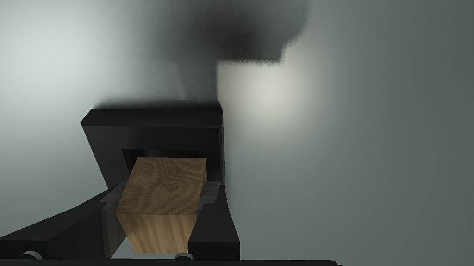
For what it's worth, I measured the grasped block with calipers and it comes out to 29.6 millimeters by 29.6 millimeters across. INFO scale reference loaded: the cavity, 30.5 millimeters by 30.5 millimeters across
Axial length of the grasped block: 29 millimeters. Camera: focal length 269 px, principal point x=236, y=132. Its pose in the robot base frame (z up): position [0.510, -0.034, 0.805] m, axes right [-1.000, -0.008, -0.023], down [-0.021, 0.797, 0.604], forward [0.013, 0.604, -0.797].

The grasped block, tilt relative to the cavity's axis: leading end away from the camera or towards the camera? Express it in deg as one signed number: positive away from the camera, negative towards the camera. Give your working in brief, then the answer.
If it were straight, the grasped block would be seen about 49° from end-on
It's seen about 51° from end-on
Its tail end leans 51 - 49 = 2° away from the camera, so its leading end points towards the camera
=> -2

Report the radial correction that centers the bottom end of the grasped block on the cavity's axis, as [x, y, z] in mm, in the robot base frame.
[4.8, -0.3, 0.0]

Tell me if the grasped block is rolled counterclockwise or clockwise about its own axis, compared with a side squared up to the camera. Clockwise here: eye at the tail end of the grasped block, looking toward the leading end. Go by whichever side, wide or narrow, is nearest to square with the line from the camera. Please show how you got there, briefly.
Across its leading end, its midline runs from x=146, y=179 to x=206, y=179
Square to the camera, that would run from x=145, y=173 to x=205, y=185
So it's rolled about 16° counterclockwise
=> Counterclockwise

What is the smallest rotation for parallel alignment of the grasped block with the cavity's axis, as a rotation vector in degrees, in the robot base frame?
[2, 1, 0]

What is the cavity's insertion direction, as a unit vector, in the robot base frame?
[0.00, 0.00, -1.00]

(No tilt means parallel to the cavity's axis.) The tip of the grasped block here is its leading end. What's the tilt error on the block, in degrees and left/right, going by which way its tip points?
2° left

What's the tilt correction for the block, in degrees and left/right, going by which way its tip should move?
2° right

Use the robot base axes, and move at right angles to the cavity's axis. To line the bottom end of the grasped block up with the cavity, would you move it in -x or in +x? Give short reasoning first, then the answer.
Move right ≈ -4.6 mm, along [-0.95, 0.32, 0.00]
Move away from the camera ≈ 1.2 mm, along [0.32, 0.95, 0.00]
x: -4.6 × -0.95 + 1.2 × 0.32 = 4.8 mm
=> +x
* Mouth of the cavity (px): x=166, y=177
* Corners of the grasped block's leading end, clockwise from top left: x=139, y=157, x=204, y=158, x=208, y=198, x=151, y=197

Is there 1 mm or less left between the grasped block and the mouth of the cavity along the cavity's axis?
Yes
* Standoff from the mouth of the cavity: 1.0 mm
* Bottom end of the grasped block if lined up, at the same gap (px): x=166, y=178
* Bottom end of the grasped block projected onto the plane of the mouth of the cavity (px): x=176, y=177
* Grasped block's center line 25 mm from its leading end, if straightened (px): x=163, y=225
